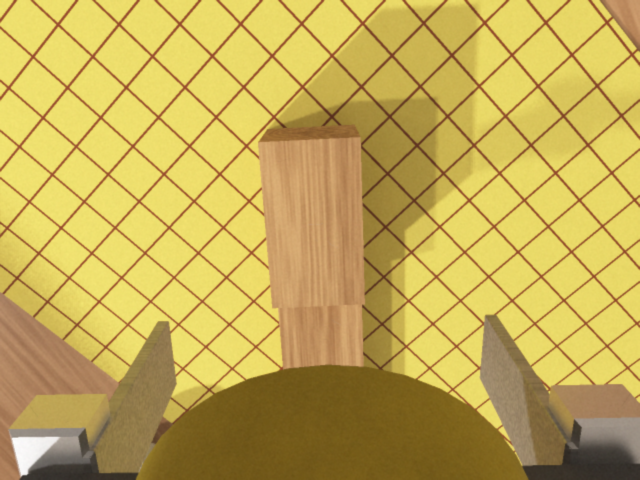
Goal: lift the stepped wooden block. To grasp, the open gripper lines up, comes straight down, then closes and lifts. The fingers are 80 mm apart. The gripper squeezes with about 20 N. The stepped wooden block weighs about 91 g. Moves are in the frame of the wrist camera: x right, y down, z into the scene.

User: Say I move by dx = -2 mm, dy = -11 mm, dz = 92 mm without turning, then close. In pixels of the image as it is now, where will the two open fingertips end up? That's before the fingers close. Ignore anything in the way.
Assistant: [225, 282] and [412, 278]

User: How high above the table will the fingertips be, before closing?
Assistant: 24 mm

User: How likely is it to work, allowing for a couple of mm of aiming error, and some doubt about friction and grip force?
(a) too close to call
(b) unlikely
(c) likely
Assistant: c

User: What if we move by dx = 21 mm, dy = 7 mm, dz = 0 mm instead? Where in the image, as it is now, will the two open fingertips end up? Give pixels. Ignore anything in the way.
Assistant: [253, 377] and [561, 371]

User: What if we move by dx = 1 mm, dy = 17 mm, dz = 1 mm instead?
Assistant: [178, 417] and [483, 411]

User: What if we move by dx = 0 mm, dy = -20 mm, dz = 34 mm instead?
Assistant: [202, 268] and [449, 262]

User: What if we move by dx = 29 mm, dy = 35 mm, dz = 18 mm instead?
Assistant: [289, 458] and [562, 453]
